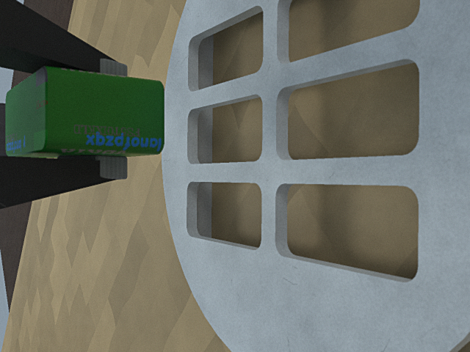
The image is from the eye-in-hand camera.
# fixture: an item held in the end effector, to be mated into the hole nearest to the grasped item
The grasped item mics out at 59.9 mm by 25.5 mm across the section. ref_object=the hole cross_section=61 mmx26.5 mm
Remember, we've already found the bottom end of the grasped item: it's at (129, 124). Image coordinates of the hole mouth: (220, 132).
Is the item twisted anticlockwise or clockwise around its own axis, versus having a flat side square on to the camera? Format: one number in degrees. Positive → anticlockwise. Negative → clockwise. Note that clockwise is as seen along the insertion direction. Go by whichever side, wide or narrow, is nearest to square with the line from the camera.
6
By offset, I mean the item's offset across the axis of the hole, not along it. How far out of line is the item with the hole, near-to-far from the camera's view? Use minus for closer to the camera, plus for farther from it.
-1.4 mm
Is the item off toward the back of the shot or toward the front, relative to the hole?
Toward the front
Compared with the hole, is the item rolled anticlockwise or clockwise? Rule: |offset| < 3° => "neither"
neither
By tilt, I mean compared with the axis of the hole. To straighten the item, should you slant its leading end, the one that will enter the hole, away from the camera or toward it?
toward
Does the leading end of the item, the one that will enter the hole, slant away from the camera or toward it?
away
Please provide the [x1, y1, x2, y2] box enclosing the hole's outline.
[187, 92, 262, 164]
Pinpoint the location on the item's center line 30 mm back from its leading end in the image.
(48, 118)
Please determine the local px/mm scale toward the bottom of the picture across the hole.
2.3
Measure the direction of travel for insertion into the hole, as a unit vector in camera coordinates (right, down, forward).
[0.83, 0.01, 0.56]
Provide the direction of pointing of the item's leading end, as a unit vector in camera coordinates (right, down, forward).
[0.81, 0.00, 0.58]
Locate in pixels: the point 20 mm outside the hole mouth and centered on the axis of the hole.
(179, 129)
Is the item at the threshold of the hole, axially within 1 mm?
no
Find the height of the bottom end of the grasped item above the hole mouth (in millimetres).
42.5 mm
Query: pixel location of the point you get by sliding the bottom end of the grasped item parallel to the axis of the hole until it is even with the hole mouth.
(222, 131)
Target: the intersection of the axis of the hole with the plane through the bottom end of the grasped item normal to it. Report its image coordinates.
(127, 126)
